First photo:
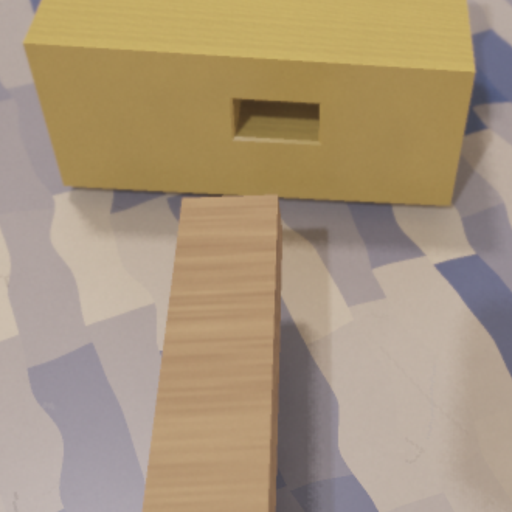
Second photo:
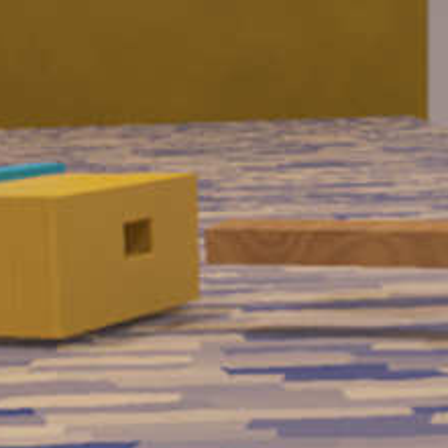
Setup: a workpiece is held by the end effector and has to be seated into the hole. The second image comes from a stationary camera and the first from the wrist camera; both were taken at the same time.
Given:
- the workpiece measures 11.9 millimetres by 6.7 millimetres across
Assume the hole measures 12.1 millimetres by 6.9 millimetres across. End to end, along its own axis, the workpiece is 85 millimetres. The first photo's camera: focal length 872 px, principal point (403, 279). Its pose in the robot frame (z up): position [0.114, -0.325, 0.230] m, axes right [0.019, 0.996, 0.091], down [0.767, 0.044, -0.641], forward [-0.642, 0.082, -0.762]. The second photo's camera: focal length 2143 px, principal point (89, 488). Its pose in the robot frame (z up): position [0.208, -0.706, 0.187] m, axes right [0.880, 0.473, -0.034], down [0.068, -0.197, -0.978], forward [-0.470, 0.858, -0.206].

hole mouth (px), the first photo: (276, 122)
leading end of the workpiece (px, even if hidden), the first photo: (234, 212)
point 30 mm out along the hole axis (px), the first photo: (258, 284)
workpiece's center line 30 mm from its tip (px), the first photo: (218, 415)
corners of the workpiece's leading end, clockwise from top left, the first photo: (187, 197), (274, 194), (278, 225), (194, 229)
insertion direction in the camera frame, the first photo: [-0.02, -0.77, 0.64]
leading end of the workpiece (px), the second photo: (215, 241)
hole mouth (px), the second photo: (139, 239)
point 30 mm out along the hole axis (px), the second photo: (280, 241)
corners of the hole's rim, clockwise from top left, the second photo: (124, 224), (152, 218), (153, 253), (125, 260)
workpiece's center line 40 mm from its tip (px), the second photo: (420, 243)
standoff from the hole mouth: 18.4 mm
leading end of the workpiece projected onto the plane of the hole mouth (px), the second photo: (129, 240)
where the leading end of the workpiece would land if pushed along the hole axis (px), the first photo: (247, 119)
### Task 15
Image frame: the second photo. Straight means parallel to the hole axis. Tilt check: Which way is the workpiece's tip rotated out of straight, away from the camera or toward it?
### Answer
The tip is rotated 2.9° toward the camera.
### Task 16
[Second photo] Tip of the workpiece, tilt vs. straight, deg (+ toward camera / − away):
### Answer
2.9°
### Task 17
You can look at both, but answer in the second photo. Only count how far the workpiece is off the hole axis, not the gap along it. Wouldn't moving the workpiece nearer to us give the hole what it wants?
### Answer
No
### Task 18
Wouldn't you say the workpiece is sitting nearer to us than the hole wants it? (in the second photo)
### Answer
Yes
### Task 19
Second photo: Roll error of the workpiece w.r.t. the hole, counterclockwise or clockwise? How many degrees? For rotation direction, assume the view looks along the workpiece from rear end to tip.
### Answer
counterclockwise, 4.2°
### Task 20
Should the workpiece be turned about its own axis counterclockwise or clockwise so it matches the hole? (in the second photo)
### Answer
clockwise
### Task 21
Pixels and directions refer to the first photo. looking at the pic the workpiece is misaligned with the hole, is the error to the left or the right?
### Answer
to the left
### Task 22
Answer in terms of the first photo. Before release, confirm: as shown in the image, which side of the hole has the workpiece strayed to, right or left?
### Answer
Left
